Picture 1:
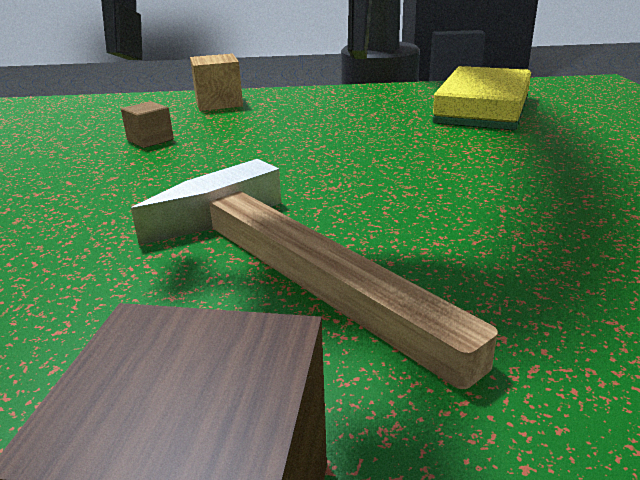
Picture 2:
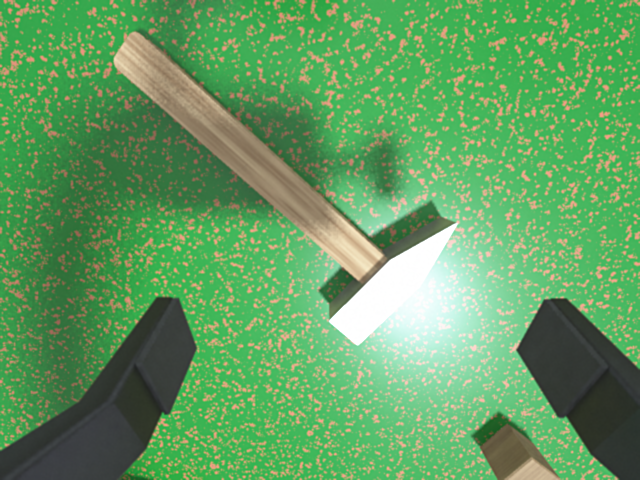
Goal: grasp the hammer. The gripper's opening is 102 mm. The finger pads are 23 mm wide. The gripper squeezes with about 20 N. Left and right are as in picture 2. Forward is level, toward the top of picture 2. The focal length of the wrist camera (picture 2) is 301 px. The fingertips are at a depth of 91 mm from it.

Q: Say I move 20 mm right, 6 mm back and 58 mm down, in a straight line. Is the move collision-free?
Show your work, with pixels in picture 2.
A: Path of the gripper's tip: [357, 324] to [384, 275]
Height above the table: 92 mm to 34 mm
Nothing is in the way.
Answer: Yes.

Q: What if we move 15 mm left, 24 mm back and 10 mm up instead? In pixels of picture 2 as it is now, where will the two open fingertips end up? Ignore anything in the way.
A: [131, 414] and [484, 417]

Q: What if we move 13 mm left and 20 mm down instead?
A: [179, 296] and [456, 296]

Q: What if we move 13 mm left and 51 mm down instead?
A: [209, 269] and [427, 269]
